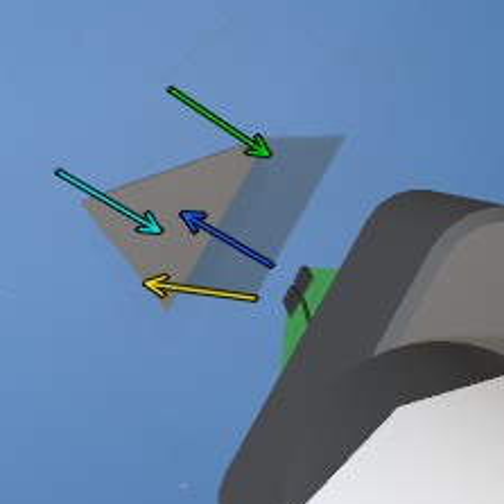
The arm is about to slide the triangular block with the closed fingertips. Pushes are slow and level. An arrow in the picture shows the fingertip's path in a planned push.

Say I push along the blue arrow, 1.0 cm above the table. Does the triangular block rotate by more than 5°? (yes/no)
no
